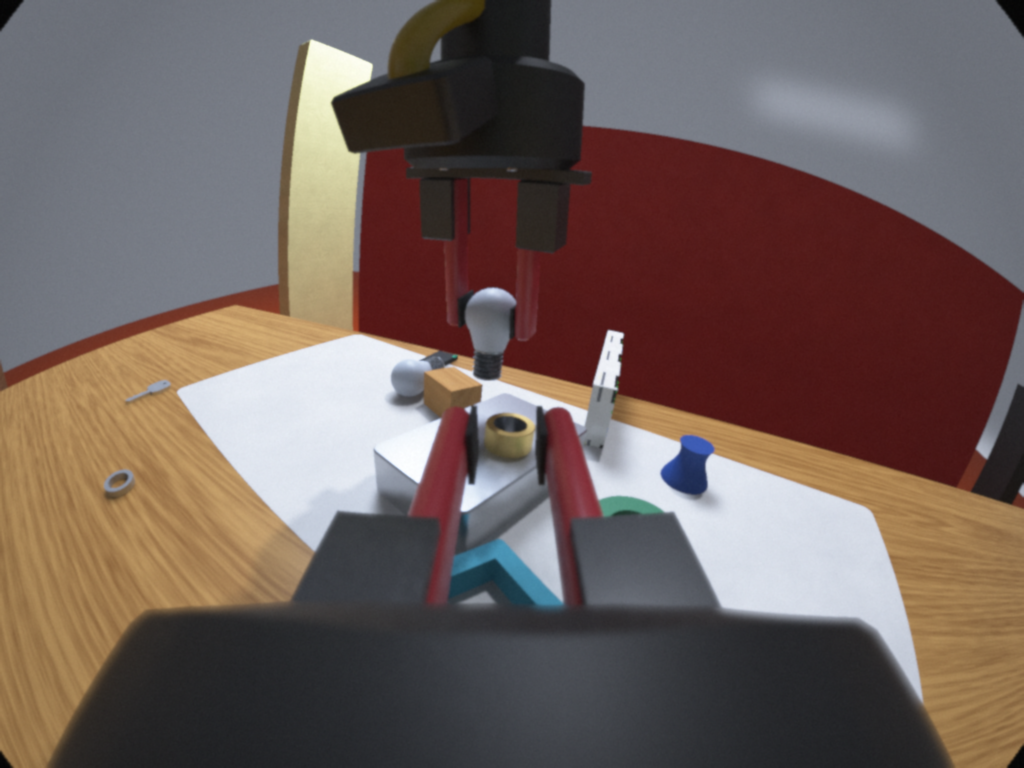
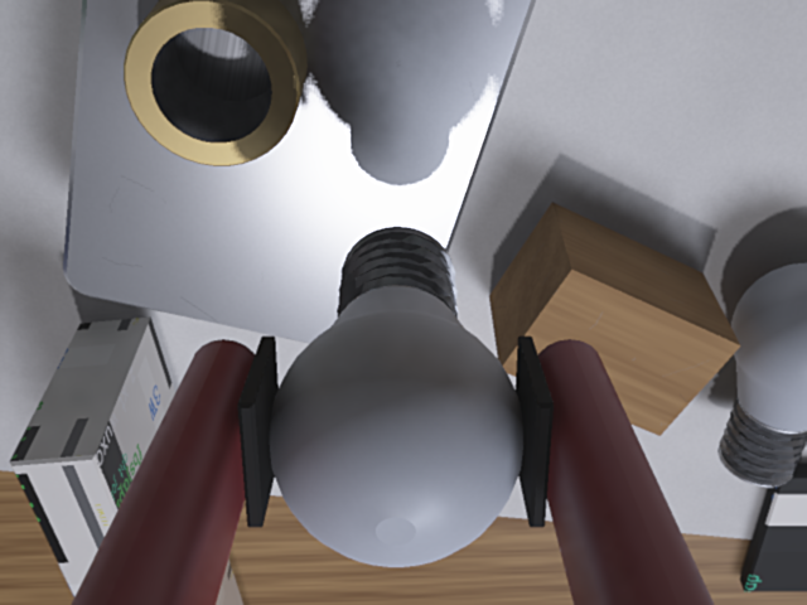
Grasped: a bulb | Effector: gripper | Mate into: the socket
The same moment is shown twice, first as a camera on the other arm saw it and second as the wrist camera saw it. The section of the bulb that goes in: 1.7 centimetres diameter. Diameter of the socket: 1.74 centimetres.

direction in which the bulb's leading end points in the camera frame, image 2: [0.00, -0.56, 0.83]
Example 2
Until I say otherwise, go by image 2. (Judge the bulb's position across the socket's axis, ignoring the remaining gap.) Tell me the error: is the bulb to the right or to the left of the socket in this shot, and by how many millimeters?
To the right, 31.8 millimeters
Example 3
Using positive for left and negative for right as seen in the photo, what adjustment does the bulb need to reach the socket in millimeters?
+31.8 mm
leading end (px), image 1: (486, 375)
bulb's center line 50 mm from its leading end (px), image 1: (495, 289)
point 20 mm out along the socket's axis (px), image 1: (515, 388)
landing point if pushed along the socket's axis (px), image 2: (398, 233)
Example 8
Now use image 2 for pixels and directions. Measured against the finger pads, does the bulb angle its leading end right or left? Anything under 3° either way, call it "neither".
neither
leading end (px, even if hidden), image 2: (398, 272)
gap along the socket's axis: 11.5 mm
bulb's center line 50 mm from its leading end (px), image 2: (395, 530)
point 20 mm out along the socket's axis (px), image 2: (183, 144)
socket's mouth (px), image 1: (510, 423)
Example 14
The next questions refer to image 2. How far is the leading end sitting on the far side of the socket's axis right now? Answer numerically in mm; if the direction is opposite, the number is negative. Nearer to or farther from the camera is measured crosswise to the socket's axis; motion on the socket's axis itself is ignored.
17.3
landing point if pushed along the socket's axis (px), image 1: (484, 394)
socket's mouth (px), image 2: (211, 87)
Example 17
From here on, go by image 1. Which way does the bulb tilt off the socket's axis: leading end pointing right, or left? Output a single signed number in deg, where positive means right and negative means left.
0
